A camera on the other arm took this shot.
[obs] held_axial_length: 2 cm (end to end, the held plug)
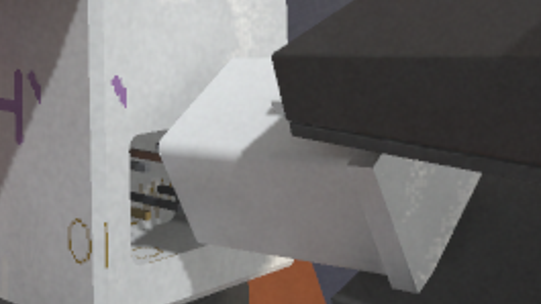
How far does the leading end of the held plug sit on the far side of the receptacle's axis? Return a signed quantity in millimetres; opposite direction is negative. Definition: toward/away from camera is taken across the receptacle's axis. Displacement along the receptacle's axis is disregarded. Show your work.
Leading end at (216, 147), receptacle at (186, 188)
Gap along the axis ≈ 1.9 mm
Pushed straight in, it lands at (200, 144)
Its miss has a component of 6.9 px further from the camera
Scale that way ≈ 7.25 px/mm
Offset = 6.9 / 7.25 = 1.0 mm
Answer: +1.0
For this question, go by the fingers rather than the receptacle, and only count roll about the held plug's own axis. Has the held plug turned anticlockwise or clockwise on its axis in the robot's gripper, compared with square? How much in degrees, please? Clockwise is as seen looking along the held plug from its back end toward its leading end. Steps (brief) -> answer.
Across its leading end, its midline runs from (195, 96) to (236, 196)
Square in the fingers, that would run from (200, 92) to (231, 201)
So it's rolled about 9° anticlockwise
Answer: anticlockwise, 9 deg
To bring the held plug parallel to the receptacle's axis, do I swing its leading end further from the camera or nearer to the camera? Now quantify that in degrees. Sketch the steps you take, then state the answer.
Leading end at (216, 147)
20 mm back along its center line: (431, 165)
If it were straight, that would be at (422, 181)
The difference has a component of 7.8 px further from the camera
At about 6.82 px/mm, that's 7.8 / 6.82 = 1.1 mm
Its back end leans asin(1.1 / 20) = 3° that way, so its leading end points nearer to the camera
Answer: further, 3 deg
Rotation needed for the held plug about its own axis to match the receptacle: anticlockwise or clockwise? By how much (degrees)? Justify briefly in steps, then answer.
Across its leading end, its midline runs from (195, 96) to (236, 196)
Matched to the receptacle, that would run from (212, 86) to (220, 208)
So it's rolled about 28° anticlockwise
Answer: clockwise, 28 deg
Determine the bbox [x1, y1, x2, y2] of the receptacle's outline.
[128, 116, 239, 268]
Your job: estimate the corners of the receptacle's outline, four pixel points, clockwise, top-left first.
(128, 136), (236, 116), (239, 235), (131, 268)
